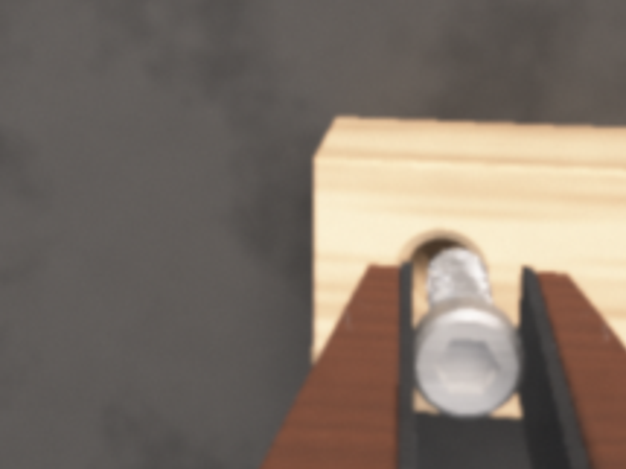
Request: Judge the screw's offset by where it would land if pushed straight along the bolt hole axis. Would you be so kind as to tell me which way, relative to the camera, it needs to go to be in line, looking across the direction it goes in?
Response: Away from the camera

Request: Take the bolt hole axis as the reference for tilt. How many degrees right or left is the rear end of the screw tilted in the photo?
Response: 4° right.

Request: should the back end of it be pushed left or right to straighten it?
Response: left

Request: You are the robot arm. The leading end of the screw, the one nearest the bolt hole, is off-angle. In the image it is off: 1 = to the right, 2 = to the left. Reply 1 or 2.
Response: 2

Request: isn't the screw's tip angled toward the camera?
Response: no

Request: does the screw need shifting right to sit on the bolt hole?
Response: no

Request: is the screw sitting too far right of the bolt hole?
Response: yes
